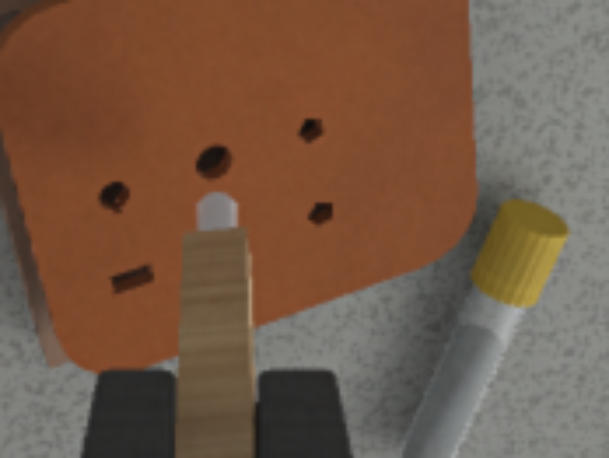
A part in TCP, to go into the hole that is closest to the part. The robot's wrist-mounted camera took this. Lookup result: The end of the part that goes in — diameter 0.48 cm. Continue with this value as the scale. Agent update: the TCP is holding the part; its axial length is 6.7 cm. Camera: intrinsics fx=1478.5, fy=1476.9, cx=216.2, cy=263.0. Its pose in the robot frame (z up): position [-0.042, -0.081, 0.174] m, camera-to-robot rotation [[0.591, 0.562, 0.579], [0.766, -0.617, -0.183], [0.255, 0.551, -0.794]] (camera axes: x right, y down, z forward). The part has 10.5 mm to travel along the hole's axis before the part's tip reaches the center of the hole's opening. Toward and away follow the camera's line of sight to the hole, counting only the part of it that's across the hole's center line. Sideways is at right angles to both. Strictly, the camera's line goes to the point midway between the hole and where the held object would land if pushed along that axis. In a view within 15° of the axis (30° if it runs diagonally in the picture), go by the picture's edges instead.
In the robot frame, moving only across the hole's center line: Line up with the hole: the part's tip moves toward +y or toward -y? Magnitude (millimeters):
3 mm +y
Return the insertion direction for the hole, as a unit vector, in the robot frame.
[-0.05, -0.10, -0.99]
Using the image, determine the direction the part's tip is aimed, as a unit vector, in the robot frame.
[0.13, 0.22, -0.97]
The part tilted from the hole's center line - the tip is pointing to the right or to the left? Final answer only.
right
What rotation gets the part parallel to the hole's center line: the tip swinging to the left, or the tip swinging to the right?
left
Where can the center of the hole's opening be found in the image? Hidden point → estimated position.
(214, 162)
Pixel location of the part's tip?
(217, 208)
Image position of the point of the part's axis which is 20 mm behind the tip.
(217, 309)
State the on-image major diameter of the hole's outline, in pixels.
39
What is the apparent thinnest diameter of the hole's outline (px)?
31
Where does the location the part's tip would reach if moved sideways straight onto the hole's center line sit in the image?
(244, 202)
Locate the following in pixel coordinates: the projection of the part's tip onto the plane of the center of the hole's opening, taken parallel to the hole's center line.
(187, 167)
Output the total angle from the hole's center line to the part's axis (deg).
21.2
